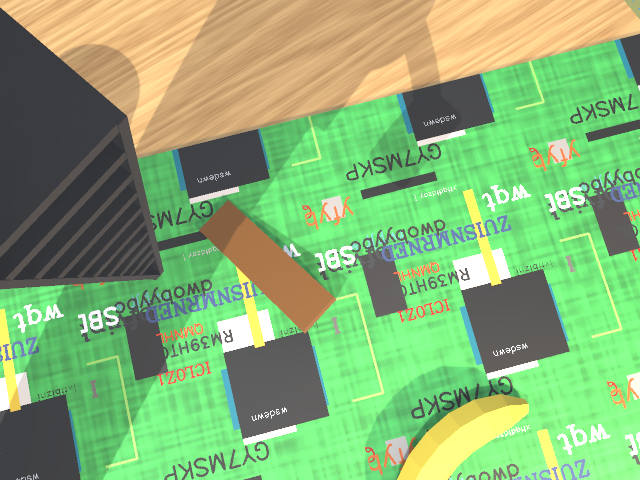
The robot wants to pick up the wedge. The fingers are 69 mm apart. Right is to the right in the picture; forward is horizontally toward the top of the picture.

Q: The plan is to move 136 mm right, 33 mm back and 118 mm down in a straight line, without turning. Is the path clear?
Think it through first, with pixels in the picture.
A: Path of the gripper's tip: (72, 356) to (426, 395)
Height above the table: 173 mm to 55 mm
Nothing is in the way.
Answer: Yes
